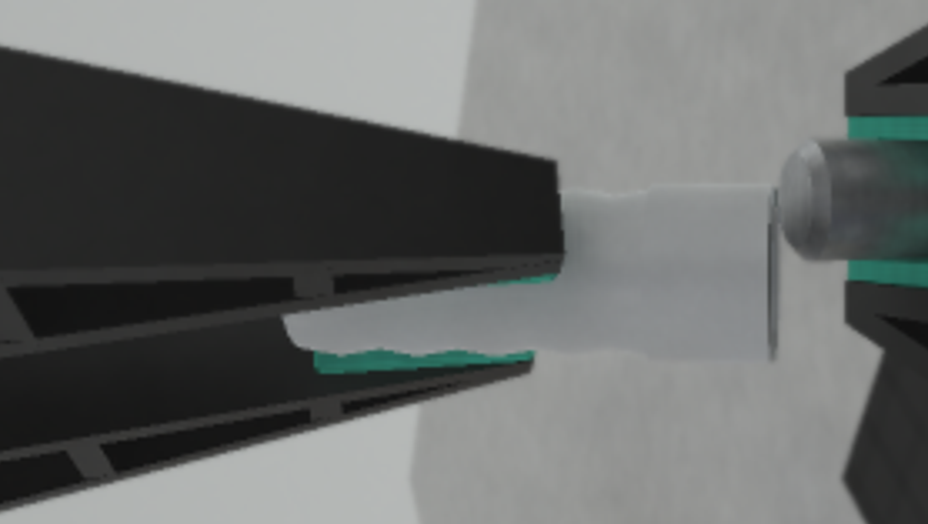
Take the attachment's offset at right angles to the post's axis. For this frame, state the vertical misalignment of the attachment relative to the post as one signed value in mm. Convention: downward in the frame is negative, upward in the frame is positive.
-6.1 mm
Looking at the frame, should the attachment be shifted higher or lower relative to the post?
Higher
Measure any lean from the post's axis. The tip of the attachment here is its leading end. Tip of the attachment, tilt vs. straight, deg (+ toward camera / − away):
23°
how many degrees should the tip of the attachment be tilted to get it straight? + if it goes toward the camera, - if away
-23°
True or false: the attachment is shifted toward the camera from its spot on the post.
True
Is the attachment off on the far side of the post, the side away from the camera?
No
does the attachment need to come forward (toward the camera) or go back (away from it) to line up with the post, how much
back, 2.8 mm
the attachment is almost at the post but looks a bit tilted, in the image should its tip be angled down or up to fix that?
its tip should be angled up.
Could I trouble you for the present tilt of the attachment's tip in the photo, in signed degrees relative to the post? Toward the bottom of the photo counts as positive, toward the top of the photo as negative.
+2°
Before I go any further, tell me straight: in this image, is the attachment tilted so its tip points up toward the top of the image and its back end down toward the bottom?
No
